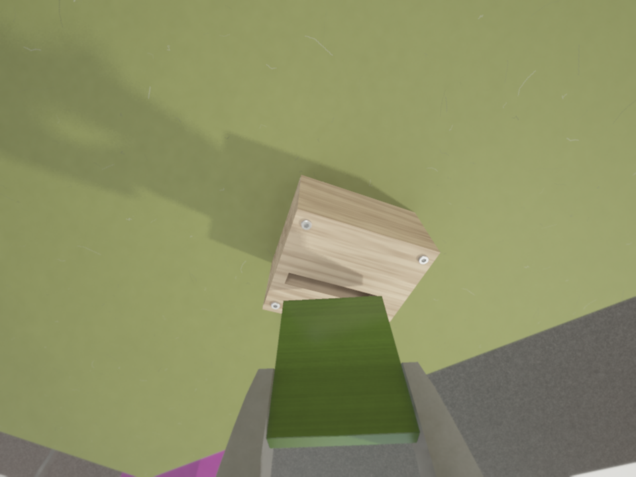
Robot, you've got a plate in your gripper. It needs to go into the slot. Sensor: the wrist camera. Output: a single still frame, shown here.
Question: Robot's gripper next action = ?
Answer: Turn the plate 23° clockwise, as seen from its back end. Then slide it straight in.
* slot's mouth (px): (331, 289)
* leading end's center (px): (332, 303)
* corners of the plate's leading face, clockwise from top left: (283, 300), (381, 295), (380, 305), (285, 310)
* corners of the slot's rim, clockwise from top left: (288, 272), (376, 295), (370, 305), (284, 283)
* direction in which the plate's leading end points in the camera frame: [-0.01, -0.55, 0.84]
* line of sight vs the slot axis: 44°
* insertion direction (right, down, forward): [-0.01, -0.55, 0.84]
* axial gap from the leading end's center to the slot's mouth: 8.6 mm
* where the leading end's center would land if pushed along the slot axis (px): (331, 289)
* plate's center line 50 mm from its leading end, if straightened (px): (341, 423)
